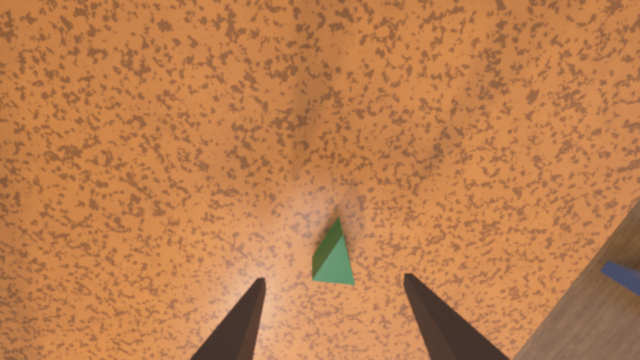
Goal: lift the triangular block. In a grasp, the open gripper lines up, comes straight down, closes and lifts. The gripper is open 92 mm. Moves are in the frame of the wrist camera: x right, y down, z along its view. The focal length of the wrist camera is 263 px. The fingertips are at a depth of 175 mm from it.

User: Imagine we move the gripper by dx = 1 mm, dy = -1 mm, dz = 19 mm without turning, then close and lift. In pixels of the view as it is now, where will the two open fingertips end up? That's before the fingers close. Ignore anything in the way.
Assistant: (272, 271) and (396, 267)

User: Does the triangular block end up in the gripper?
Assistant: No

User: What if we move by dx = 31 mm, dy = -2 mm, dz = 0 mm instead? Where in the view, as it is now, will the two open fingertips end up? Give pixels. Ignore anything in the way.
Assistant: (312, 280) and (450, 276)
